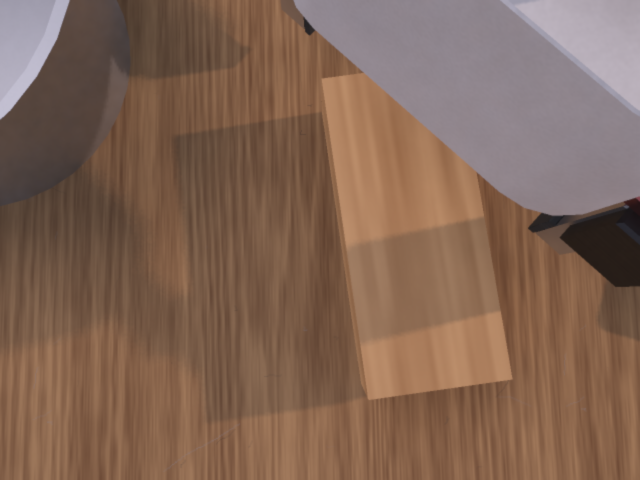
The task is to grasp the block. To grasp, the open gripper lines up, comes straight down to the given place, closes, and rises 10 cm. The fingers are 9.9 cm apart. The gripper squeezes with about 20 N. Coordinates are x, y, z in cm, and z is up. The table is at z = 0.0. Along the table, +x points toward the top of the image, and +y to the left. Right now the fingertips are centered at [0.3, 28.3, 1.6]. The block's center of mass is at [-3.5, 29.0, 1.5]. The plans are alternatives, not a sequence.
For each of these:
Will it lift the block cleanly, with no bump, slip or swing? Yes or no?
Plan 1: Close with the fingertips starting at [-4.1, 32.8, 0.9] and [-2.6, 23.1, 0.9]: Yes
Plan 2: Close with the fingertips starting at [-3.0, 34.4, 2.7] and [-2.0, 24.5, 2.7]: Yes
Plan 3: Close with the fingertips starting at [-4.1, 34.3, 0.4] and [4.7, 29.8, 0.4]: No
